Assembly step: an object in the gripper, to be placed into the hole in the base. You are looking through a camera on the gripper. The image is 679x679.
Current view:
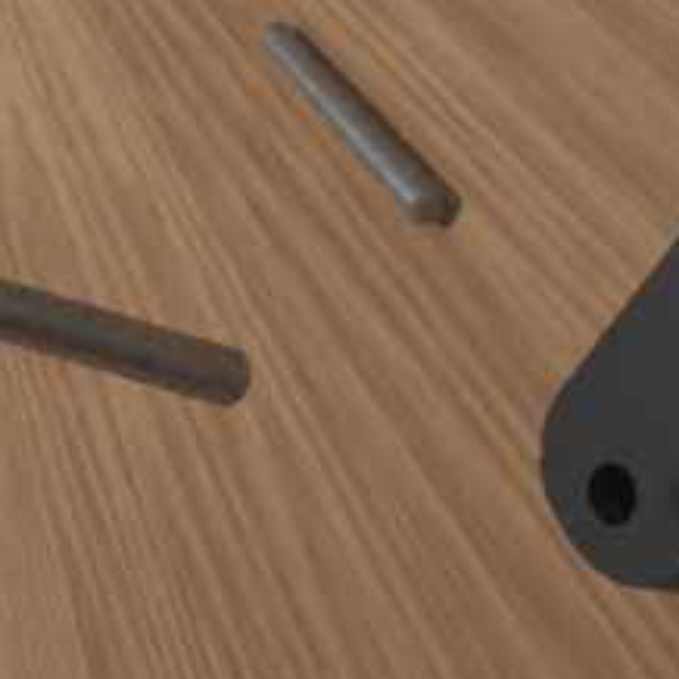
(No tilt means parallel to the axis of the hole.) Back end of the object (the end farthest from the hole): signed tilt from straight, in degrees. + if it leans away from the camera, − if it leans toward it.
5°
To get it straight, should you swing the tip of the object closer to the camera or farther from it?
farther
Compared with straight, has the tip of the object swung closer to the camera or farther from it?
closer
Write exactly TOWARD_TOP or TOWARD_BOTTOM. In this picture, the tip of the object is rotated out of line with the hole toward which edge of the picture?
TOWARD_BOTTOM
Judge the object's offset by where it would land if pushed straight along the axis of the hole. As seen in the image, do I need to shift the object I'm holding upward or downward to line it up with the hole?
downward
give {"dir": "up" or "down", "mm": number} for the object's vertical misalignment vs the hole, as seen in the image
{"dir": "up", "mm": 6}
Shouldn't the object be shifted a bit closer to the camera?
Yes
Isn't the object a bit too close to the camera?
No
